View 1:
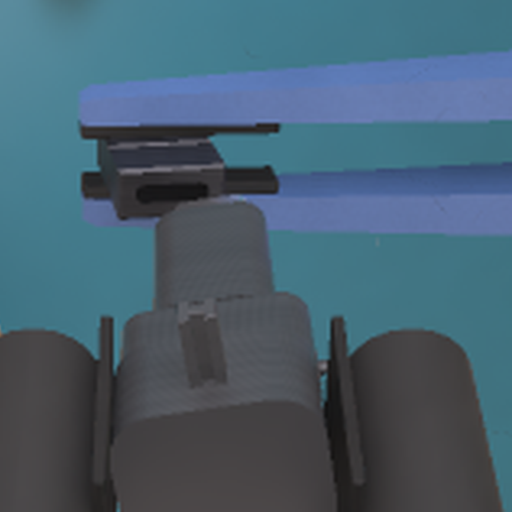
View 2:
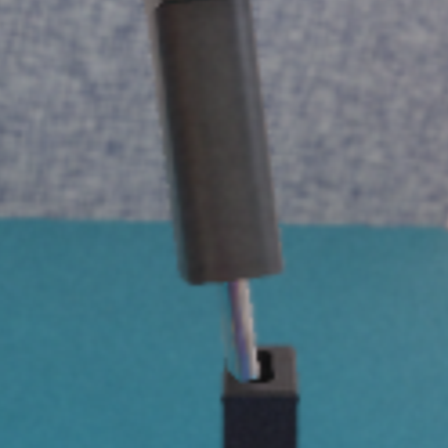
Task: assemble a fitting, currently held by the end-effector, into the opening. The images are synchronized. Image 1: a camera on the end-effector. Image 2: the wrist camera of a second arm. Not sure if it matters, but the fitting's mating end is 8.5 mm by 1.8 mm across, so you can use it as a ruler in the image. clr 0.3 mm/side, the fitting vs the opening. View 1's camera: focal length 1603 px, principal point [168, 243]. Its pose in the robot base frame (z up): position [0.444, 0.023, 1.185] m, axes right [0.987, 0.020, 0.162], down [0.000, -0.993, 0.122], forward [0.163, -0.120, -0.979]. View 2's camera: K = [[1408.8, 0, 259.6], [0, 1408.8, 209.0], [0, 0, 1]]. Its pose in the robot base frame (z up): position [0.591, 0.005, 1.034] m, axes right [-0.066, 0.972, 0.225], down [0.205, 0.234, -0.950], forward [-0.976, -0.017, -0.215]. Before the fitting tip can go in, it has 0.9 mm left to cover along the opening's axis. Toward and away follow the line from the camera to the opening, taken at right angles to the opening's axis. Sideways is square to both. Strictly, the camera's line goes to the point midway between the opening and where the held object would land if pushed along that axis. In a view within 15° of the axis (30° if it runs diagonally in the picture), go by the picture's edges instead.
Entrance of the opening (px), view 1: [172, 192]
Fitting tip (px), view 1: [209, 204]
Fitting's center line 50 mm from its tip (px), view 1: [222, 440]
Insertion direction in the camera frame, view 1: [-0.15, -0.34, 0.93]
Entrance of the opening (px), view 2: [260, 365]
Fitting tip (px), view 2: [242, 372]
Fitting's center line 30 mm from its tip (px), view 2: [198, 12]
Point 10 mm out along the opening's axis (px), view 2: [260, 253]
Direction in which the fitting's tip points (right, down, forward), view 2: [0.12, 0.99, 0.05]
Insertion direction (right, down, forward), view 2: [0.00, 0.98, 0.21]
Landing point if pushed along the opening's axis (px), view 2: [242, 382]
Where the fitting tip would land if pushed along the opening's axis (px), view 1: [208, 202]

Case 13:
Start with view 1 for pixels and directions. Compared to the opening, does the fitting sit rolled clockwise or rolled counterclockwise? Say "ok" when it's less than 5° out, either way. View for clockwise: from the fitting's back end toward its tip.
Counterclockwise

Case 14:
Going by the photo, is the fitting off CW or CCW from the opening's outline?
It's off 10° CCW.

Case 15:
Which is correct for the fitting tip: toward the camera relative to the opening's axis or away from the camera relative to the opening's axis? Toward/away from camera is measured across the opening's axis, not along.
Away

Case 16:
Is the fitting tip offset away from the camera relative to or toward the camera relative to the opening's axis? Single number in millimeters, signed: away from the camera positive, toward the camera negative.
3.2

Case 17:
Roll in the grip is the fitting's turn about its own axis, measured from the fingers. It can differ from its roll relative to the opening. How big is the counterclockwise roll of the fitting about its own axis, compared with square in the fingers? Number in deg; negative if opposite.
10

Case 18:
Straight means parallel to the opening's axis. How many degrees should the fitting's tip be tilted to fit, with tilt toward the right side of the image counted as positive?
-11°

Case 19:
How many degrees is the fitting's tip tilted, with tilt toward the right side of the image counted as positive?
11°

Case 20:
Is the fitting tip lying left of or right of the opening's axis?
Right

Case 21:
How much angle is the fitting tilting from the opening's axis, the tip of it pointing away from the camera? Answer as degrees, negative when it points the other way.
-2
